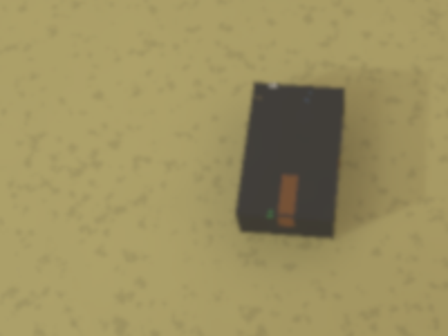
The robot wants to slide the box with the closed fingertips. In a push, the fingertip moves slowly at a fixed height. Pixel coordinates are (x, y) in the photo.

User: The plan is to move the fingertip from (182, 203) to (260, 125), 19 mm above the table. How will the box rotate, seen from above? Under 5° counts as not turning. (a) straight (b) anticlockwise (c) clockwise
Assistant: c
